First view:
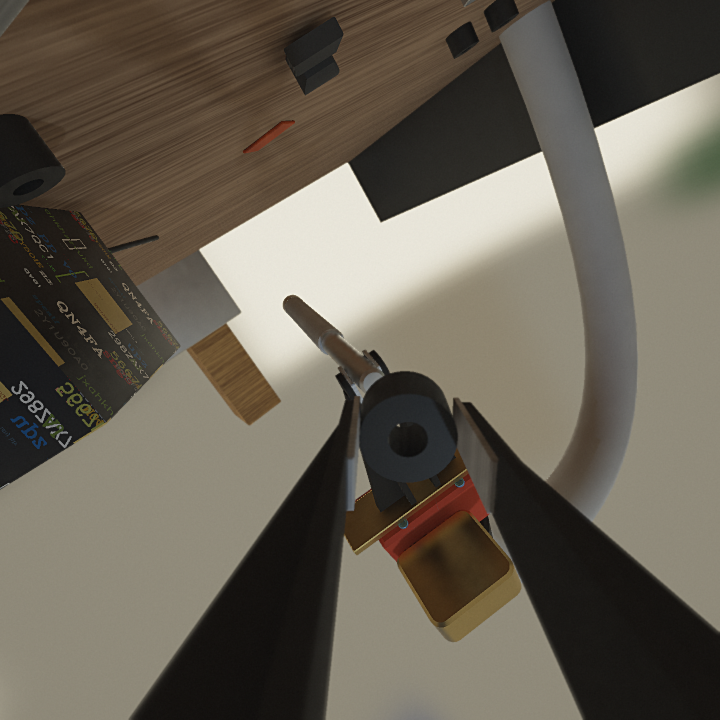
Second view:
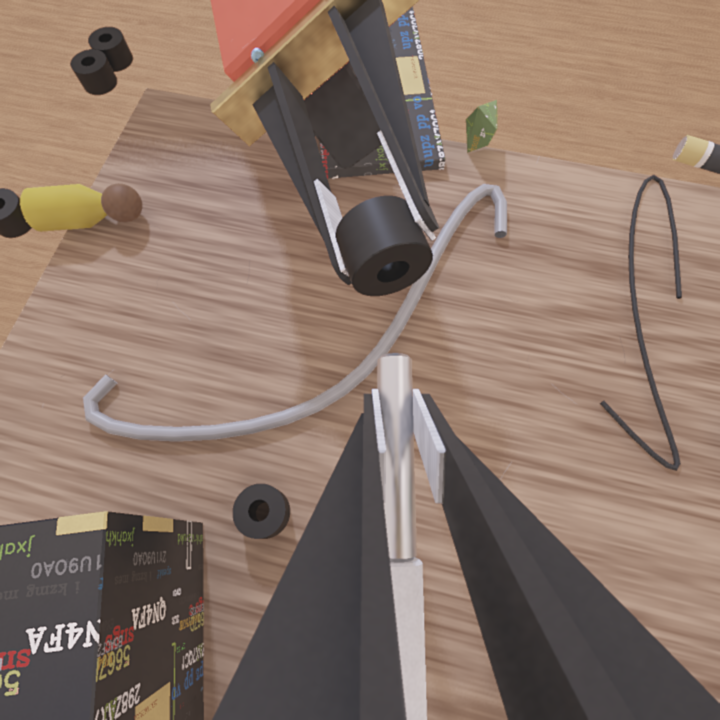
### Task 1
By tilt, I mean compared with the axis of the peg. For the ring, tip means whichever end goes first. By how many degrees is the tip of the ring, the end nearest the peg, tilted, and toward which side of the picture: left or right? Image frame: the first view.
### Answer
20° to the right
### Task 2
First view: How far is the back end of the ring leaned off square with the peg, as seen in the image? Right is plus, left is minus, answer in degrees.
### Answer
-20°
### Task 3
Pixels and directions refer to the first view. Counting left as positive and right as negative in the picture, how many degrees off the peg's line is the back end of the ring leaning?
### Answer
20°
